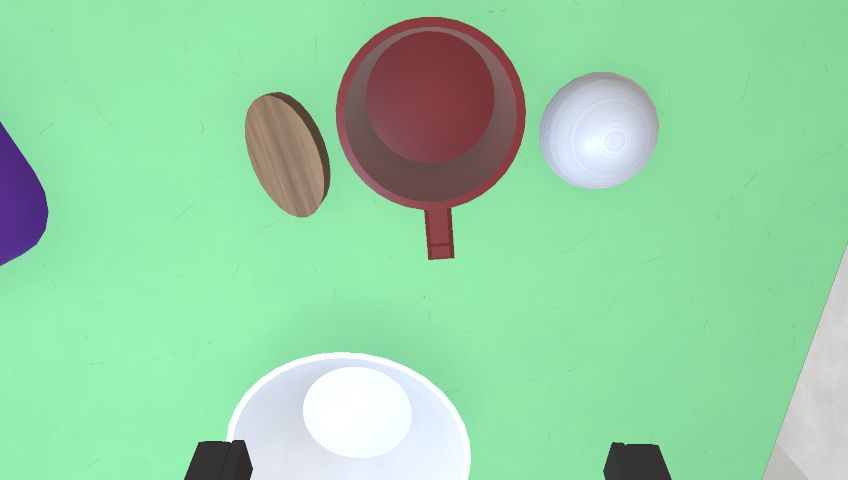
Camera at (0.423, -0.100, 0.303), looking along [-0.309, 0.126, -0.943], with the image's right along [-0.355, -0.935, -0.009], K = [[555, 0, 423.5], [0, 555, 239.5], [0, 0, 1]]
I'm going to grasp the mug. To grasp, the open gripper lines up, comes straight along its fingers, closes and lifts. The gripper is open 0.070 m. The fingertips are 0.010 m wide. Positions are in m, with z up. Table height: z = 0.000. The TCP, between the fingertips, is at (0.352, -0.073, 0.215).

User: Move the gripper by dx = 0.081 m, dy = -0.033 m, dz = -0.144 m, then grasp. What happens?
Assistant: A finger catches its edge, and pushes it aside.
